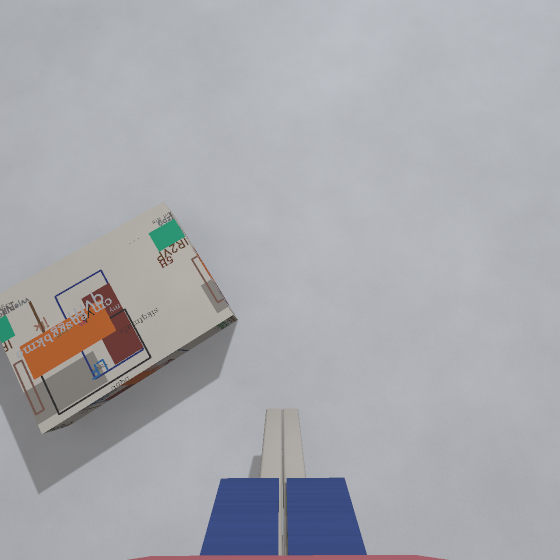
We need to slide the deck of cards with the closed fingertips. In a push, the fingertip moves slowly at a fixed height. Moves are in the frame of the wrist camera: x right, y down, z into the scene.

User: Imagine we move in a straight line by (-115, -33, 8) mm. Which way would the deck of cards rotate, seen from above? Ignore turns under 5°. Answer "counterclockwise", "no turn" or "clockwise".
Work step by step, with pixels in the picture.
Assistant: The push goes from (282, 420) to (39, 343).
In the picture, it goes mostly left.
The center of mass is at (117, 311). Projected to the push's height, it's at (113, 310).
The push's line passes below the center of mass.
Pushing left, below the center of mass, turns it clockwise.
Answer: clockwise

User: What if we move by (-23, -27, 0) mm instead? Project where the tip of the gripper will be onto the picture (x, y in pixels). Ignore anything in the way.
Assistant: (230, 360)

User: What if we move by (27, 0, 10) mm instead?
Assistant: (339, 411)

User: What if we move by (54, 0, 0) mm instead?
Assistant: (403, 420)
